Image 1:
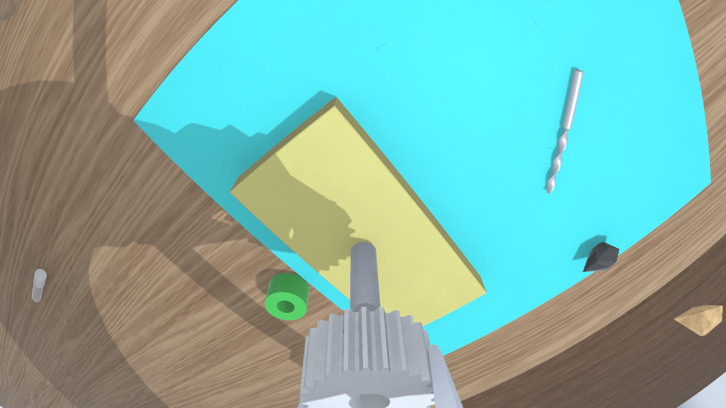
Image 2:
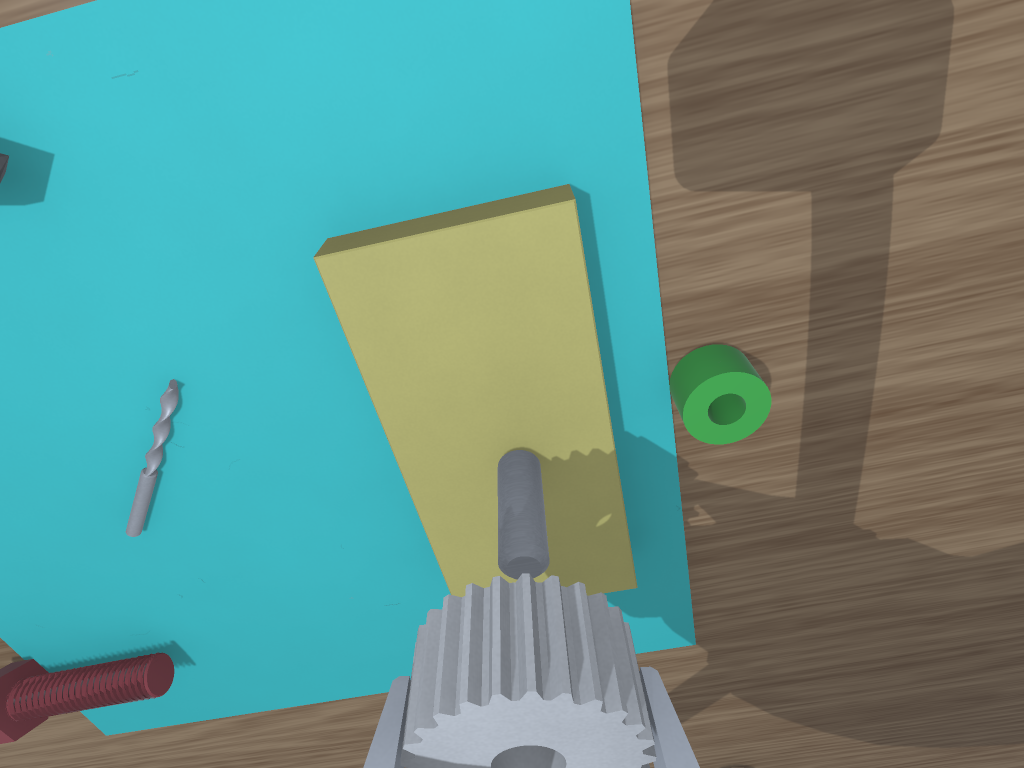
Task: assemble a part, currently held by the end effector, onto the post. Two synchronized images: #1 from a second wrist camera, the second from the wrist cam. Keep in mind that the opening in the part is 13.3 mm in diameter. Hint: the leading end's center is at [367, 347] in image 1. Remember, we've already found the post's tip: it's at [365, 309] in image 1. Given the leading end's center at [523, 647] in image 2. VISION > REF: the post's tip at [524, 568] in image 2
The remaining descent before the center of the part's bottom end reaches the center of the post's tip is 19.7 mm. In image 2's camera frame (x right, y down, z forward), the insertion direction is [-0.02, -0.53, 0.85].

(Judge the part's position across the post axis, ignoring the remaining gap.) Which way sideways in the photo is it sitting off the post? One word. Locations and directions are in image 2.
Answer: left
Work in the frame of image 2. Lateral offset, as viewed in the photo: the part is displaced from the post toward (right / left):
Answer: Left
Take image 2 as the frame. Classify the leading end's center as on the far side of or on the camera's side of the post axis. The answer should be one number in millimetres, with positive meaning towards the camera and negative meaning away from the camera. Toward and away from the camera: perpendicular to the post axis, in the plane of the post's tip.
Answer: -1.2
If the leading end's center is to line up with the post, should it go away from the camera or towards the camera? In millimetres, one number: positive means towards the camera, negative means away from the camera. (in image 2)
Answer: 1.2
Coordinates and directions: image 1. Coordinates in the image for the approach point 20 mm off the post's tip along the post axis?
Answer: [366, 350]
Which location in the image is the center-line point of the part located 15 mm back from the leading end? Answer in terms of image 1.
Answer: [368, 382]
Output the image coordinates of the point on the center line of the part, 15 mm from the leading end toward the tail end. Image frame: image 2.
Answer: [526, 719]
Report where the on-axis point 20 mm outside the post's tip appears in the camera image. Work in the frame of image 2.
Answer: [527, 644]
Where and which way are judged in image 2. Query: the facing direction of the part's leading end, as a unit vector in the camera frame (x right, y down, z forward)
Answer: [-0.02, -0.53, 0.85]
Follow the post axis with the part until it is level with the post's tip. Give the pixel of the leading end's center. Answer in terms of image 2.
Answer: [520, 572]
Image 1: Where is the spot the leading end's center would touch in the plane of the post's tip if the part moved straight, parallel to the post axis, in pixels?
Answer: [365, 307]
